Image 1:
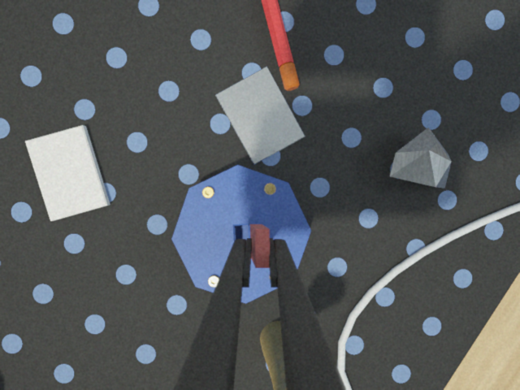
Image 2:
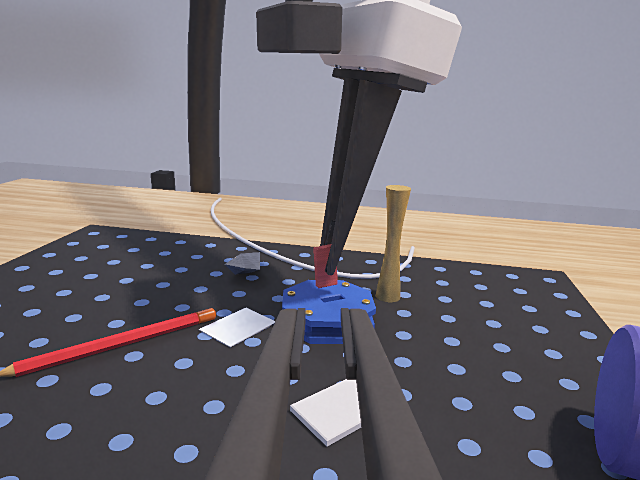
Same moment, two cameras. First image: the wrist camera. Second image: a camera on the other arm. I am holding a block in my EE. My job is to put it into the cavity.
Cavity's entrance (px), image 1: (242,241)
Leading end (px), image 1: (255,239)
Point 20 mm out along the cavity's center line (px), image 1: (241,250)
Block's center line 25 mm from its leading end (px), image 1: (261,247)
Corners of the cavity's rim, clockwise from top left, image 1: (234,225), (247,224), (249,257), (236,258)
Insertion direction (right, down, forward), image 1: [-0.03, -0.04, 1.00]
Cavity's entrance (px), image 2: (332,298)
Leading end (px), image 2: (326,285)
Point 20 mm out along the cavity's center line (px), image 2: (333,271)
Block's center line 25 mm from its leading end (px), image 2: (324,251)
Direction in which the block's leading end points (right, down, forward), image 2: [0.05, 0.95, 0.30]
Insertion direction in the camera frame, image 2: [-0.04, 0.94, 0.34]
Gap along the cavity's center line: 7 mm
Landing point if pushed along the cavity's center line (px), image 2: (326,294)
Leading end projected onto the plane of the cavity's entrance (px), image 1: (255,237)

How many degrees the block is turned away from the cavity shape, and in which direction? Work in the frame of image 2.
3° clockwise

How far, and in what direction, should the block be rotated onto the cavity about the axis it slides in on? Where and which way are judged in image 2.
3 degrees counterclockwise

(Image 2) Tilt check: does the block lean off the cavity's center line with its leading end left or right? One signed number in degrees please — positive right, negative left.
5

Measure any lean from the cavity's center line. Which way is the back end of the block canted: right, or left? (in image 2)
It's canted left.

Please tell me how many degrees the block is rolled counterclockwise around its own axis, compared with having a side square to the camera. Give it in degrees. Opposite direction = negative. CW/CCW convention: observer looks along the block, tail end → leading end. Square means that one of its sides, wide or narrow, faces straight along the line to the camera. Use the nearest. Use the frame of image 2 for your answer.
22

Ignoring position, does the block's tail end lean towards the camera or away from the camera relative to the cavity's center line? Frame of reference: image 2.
Away

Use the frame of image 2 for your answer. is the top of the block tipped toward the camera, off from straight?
no

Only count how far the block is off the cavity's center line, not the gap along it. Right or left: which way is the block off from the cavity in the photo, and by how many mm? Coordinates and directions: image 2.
Left, 5 mm

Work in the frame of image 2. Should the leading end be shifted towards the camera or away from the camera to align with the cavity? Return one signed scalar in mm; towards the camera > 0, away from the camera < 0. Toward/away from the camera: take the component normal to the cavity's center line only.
5

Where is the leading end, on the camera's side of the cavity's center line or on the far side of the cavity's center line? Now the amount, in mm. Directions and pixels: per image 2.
Far side, 5 mm

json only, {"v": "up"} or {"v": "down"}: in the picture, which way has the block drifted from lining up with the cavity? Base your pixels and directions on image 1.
{"v": "up"}

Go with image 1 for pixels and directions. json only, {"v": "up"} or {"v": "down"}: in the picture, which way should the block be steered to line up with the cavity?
{"v": "down"}
